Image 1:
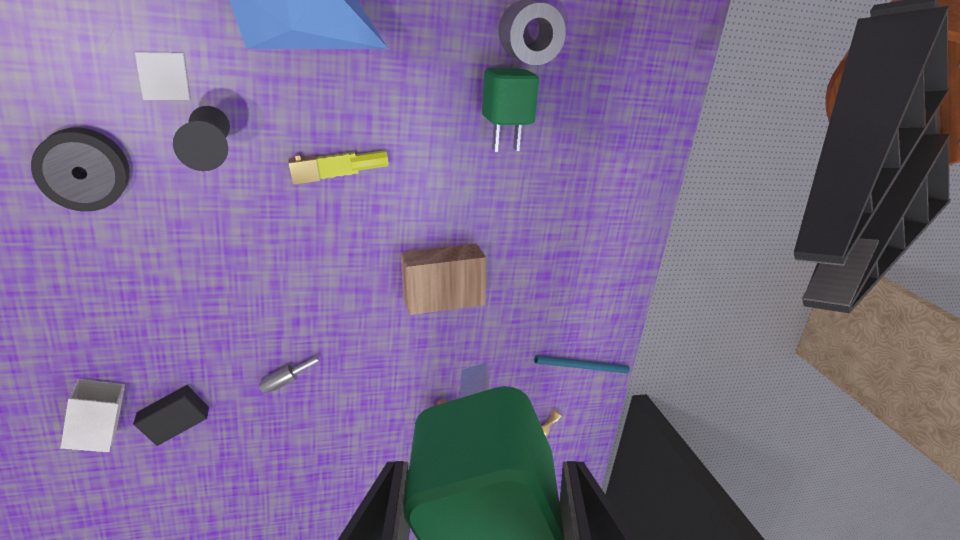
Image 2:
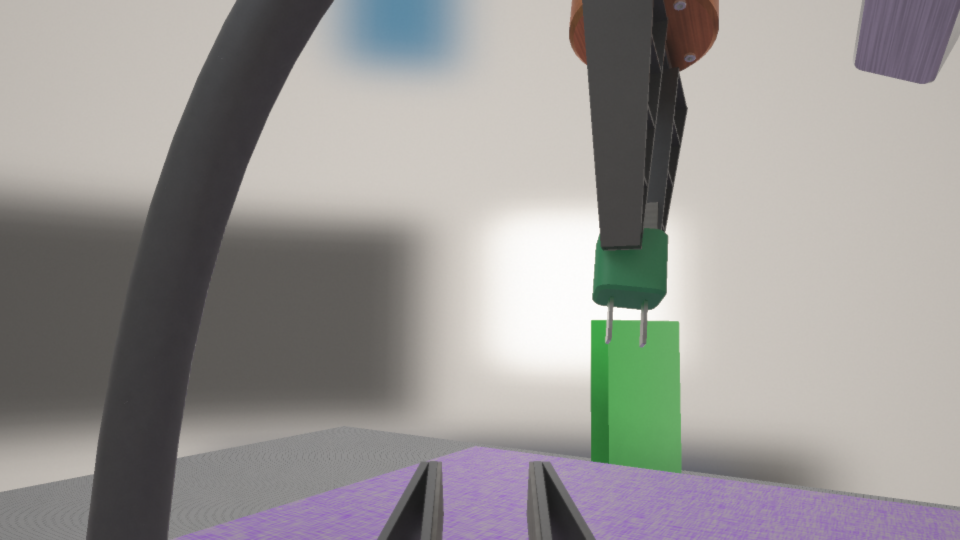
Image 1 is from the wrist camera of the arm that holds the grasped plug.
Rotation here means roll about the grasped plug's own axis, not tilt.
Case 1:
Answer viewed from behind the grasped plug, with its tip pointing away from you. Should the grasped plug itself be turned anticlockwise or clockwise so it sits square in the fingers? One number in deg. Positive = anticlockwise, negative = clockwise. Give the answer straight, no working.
-21

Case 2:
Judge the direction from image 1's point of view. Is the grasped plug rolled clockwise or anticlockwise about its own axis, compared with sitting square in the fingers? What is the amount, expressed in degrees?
anticlockwise, 21°

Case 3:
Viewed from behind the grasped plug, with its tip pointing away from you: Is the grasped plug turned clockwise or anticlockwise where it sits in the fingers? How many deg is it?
anticlockwise, 21°

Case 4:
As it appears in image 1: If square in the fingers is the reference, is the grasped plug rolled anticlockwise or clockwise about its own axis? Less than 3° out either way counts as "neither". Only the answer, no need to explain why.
anticlockwise
